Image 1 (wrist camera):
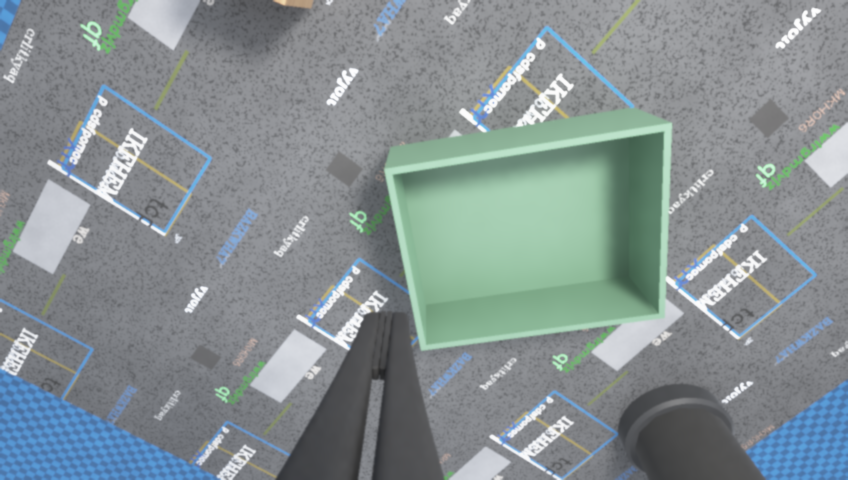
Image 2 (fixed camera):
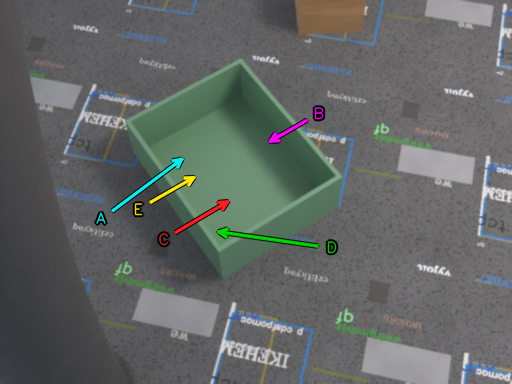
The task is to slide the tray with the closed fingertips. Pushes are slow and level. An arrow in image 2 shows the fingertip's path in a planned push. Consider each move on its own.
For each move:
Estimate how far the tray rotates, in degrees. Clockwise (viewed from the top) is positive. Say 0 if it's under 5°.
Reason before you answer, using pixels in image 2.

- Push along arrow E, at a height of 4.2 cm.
Center of mass: (232, 169)
Path: (150, 202) to (193, 177)
The line of the push goes through the center of mass.
That leaves almost no lever to turn it.
Answer: 0

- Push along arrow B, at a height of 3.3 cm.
Center of mass: (232, 169)
Path: (306, 120) to (270, 141)
Looking along the push, its line passes 0.2 cm left of the center of mass.
That leaves almost no lever to turn it.
Answer: 0
